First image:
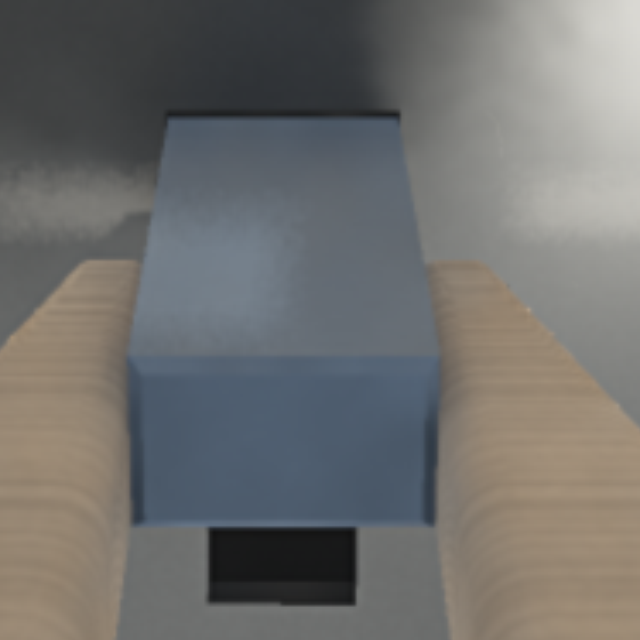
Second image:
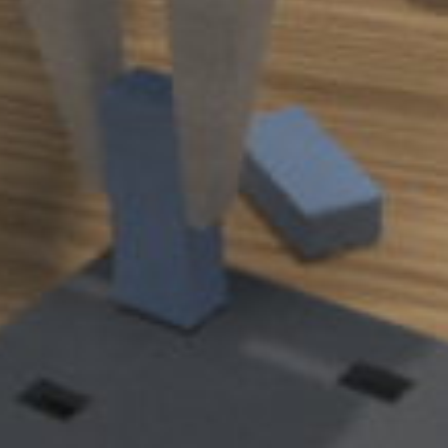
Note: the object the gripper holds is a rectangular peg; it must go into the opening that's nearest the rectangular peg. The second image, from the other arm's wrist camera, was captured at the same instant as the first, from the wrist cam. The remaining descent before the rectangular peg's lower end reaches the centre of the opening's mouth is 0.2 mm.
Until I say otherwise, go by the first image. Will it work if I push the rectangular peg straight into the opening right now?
Yes. It's lined up and straight, so guide it straight in.
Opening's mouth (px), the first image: [282, 180]
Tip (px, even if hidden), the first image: [283, 181]
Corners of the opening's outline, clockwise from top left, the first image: [165, 111], [400, 111], [396, 247], [168, 247]
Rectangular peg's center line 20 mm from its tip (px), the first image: [283, 294]
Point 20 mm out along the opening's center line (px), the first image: [282, 299]
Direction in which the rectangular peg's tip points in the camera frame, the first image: [-0.01, -0.32, 0.95]
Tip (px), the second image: [171, 306]
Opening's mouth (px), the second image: [171, 307]
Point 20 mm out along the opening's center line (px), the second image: [162, 203]
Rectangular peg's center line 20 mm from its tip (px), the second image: [164, 200]
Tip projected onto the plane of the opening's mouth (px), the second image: [171, 307]
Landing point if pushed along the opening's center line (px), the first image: [283, 180]

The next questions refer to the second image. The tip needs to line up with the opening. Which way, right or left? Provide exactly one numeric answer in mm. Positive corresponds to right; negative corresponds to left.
0.0

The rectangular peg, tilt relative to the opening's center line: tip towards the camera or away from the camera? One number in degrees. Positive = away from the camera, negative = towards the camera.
-0.8
